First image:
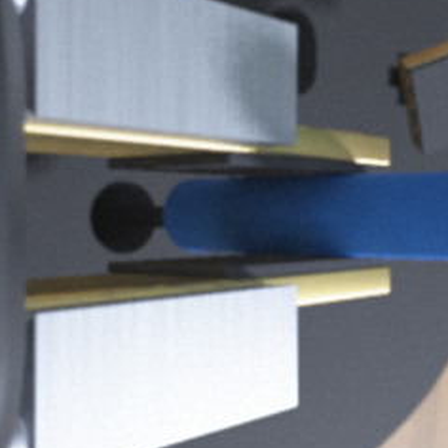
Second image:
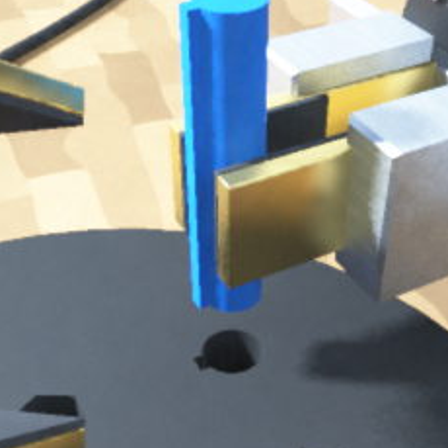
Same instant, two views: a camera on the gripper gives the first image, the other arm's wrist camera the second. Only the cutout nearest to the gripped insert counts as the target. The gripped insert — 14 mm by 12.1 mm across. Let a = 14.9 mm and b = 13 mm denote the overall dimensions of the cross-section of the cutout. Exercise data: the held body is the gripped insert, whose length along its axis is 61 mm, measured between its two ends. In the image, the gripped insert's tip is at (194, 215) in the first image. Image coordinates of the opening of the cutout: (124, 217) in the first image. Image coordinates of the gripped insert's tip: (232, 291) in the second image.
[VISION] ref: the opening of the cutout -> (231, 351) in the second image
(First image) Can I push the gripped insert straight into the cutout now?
Yes. It's lined up and straight, so guide it straight in.
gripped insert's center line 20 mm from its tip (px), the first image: (285, 215)
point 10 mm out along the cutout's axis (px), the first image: (163, 217)
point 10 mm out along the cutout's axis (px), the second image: (231, 317)
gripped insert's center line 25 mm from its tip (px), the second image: (231, 189)
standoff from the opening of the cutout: 17.6 mm
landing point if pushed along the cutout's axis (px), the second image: (232, 352)
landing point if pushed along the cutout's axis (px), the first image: (124, 215)
